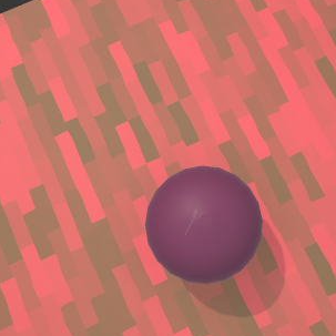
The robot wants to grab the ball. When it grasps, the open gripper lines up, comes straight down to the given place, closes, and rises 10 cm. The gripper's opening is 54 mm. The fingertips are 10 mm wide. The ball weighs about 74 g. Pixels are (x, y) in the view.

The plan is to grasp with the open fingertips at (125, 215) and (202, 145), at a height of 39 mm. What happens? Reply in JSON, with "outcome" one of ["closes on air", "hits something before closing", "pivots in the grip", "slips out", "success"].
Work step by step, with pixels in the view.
Way in: clear.
The fingers overlap it by 9 mm from their tips.
They meet a corner or a slope.
That's too steep for friction to hold.
Answer: {"outcome": "slips out"}
